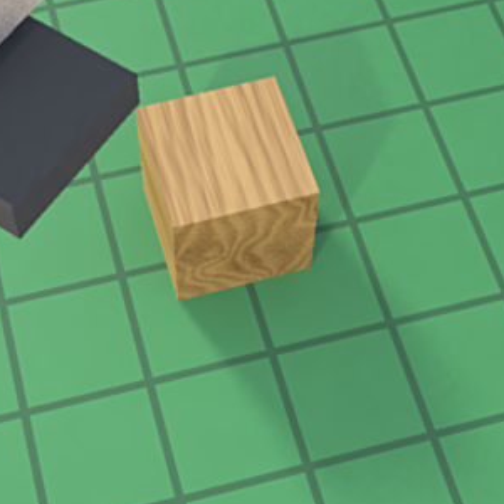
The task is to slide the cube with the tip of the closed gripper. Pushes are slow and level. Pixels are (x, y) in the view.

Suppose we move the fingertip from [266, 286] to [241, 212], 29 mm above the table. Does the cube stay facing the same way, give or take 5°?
Yes.
